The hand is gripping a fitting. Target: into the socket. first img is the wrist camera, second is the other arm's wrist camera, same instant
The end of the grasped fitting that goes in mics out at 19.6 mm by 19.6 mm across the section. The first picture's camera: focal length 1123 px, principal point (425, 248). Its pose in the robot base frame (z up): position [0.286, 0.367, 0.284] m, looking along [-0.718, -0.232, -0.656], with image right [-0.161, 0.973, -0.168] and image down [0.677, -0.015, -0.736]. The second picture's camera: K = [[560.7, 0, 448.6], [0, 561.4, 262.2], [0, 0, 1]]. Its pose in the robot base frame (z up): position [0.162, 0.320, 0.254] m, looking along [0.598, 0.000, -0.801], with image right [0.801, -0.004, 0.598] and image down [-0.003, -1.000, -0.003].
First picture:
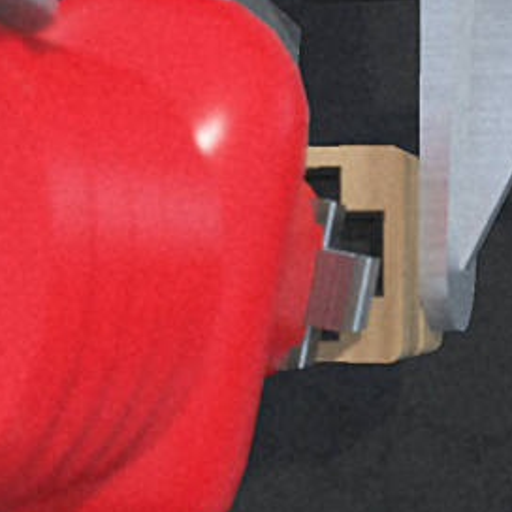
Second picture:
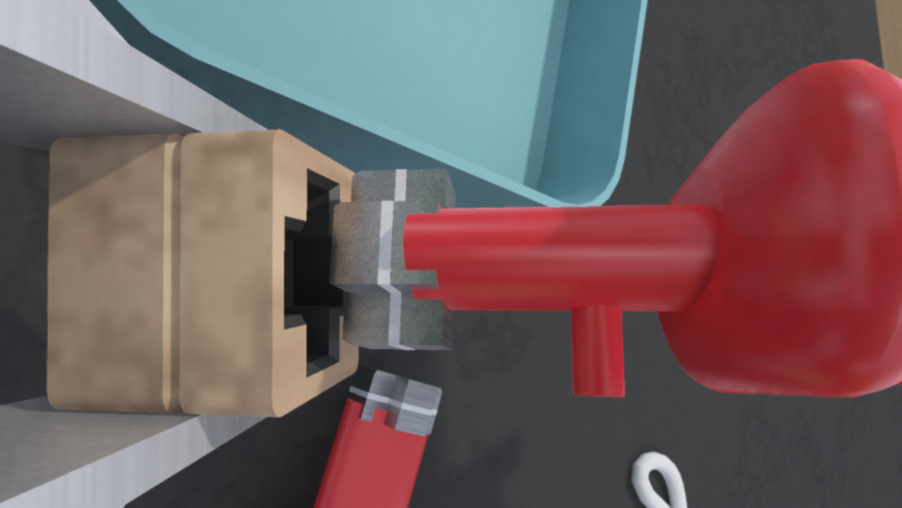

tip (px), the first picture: (300, 277)
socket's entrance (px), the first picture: (299, 253)
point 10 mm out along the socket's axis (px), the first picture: (270, 251)
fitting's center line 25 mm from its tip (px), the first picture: (215, 276)
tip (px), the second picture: (357, 262)
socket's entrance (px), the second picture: (324, 272)
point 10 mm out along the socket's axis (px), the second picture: (411, 272)
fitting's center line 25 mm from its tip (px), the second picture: (573, 261)
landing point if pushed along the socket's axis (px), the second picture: (333, 262)
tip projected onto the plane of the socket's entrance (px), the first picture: (308, 277)
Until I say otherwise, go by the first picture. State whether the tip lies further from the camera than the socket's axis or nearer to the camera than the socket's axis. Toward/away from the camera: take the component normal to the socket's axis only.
nearer
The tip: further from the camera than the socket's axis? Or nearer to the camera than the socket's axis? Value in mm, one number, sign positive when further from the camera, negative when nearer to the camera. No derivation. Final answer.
-1.2
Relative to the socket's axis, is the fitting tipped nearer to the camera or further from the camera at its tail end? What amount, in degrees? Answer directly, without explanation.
0°
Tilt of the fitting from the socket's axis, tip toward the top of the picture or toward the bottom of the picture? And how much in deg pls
0°
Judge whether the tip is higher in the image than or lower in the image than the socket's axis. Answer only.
lower
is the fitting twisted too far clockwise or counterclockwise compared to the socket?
clockwise
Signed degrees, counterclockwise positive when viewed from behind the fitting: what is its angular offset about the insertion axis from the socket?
-11
